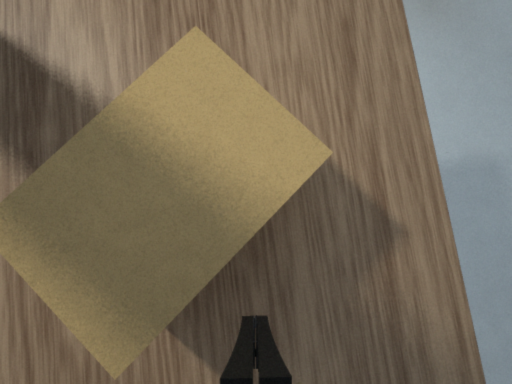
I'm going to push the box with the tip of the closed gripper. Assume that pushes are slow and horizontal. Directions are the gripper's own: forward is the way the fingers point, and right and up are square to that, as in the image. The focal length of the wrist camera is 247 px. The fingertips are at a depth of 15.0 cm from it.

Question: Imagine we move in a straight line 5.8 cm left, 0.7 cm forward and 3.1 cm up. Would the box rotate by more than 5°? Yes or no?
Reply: Yes

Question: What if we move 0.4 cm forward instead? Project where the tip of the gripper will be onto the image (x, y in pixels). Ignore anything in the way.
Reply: (254, 322)

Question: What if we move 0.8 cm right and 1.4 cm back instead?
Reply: (270, 343)

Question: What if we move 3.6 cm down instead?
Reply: (255, 381)

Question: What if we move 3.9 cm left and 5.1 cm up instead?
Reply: (186, 246)
